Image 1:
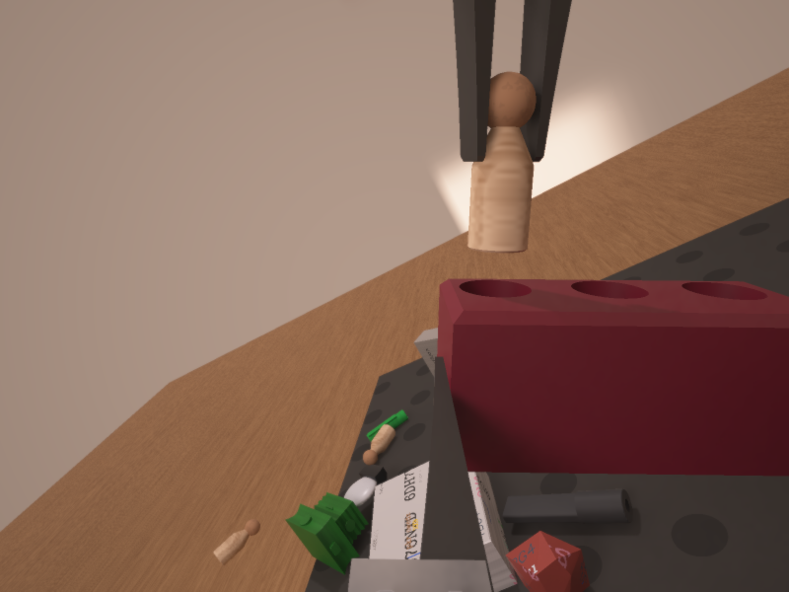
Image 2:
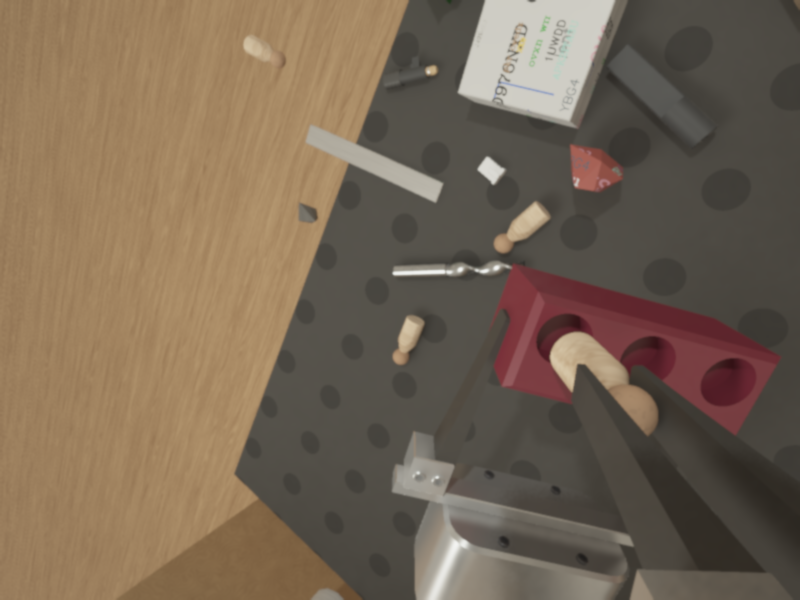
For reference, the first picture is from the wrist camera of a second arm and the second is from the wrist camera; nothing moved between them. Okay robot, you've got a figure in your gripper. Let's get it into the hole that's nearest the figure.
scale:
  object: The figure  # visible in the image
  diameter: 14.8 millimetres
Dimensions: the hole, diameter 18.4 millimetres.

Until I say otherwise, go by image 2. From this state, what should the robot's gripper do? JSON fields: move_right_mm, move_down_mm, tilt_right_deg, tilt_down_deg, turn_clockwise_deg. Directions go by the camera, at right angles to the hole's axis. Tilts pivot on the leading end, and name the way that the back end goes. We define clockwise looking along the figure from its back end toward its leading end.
{"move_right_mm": 0.3, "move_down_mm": -0.4, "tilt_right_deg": -1, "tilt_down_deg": 2, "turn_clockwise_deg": 0}
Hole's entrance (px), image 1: [494, 288]
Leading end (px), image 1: [497, 249]
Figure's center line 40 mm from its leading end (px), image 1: [508, 78]
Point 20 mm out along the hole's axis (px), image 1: [500, 209]
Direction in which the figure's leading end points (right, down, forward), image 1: [-0.02, 0.97, 0.23]
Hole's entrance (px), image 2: [564, 339]
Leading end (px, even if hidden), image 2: [574, 354]
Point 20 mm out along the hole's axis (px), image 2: [586, 367]
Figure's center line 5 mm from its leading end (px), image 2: [580, 361]
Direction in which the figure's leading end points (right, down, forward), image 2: [-0.01, -0.29, 0.96]
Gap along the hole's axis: 0.0102 m
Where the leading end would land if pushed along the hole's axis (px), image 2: [563, 341]
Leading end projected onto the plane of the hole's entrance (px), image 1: [494, 288]

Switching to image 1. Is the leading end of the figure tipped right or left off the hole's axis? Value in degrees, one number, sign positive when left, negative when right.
0
